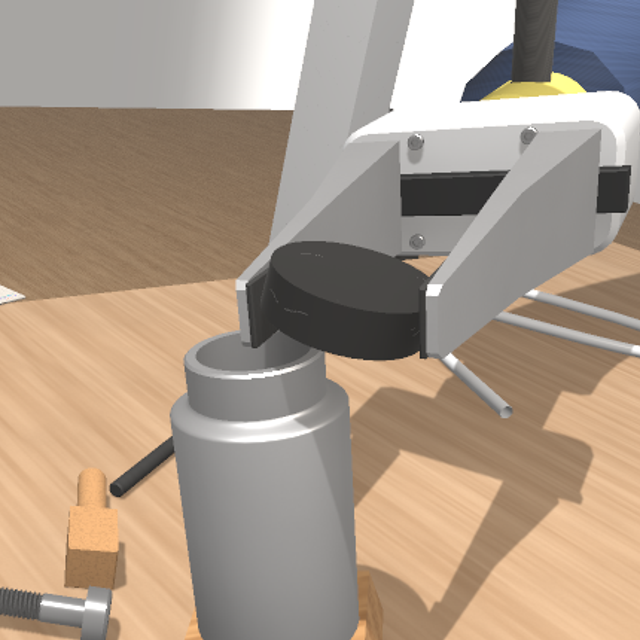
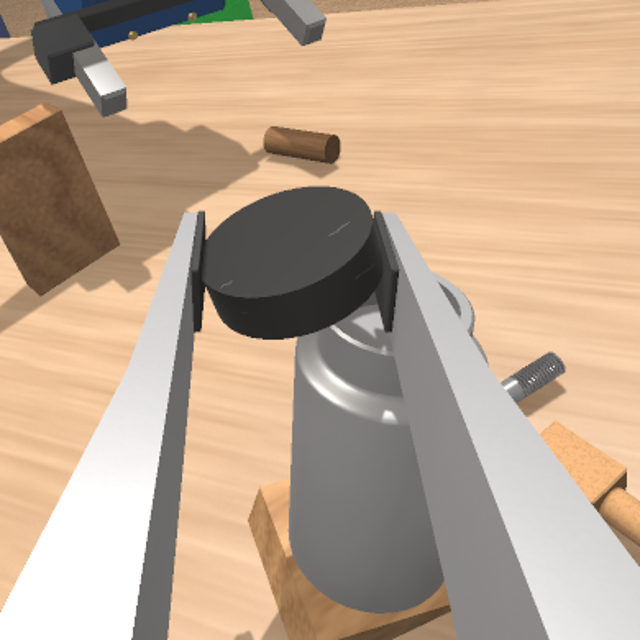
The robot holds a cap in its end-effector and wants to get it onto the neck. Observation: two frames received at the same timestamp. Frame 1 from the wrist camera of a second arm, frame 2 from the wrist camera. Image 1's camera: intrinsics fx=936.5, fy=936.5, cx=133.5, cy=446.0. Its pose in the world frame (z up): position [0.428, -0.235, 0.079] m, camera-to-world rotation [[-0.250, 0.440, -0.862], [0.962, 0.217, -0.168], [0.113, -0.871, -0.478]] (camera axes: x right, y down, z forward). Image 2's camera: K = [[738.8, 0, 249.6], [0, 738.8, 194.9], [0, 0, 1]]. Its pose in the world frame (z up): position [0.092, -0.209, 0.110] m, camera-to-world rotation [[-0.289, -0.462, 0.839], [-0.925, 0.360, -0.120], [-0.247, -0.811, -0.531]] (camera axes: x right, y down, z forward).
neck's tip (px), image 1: (253, 349)
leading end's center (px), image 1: (341, 320)
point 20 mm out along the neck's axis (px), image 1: (245, 270)
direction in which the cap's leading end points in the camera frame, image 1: [-0.15, 0.83, 0.55]
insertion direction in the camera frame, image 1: [0.14, 0.90, 0.42]
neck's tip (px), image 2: (396, 304)
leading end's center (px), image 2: (298, 278)
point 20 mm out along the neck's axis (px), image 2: (405, 228)
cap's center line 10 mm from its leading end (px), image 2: (285, 242)
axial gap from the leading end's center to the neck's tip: 8.1 mm
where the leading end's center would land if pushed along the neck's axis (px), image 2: (297, 307)
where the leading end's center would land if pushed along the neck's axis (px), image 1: (343, 353)
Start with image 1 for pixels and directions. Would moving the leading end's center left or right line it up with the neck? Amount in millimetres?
left, 21.3 mm
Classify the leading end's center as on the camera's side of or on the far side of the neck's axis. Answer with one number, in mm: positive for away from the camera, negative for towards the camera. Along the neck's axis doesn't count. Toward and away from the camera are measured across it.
-7.8
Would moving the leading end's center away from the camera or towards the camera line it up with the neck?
away
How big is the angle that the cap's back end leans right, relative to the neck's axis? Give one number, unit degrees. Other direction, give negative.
17
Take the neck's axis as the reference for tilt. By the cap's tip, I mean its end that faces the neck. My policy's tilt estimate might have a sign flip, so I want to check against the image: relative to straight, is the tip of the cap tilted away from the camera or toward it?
The tip is tilted away from the camera.
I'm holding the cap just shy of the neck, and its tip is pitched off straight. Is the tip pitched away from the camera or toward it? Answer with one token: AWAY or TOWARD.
AWAY
